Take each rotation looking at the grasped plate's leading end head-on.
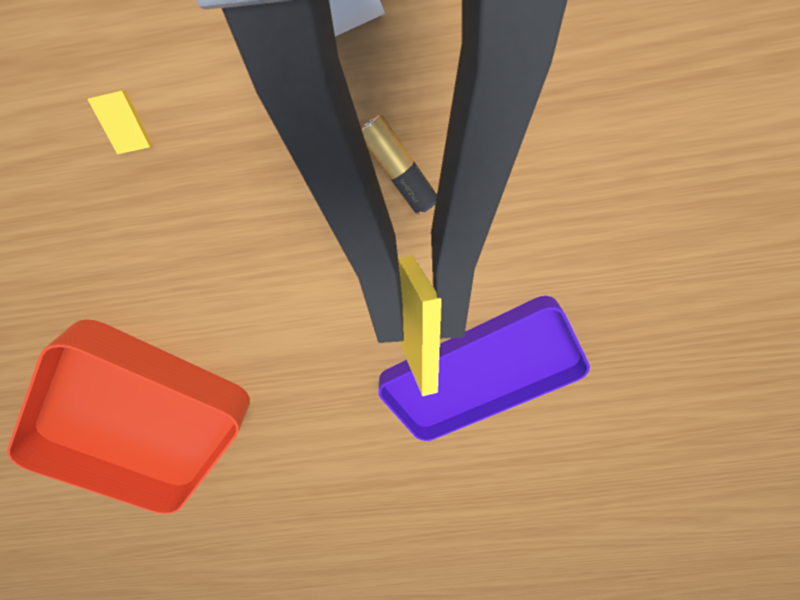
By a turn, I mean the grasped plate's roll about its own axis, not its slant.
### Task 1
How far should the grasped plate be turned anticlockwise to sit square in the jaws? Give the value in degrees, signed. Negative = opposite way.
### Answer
15

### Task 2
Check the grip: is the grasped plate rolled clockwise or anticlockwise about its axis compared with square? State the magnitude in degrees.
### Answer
Clockwise, 15 degrees

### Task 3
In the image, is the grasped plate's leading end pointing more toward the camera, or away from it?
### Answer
Away
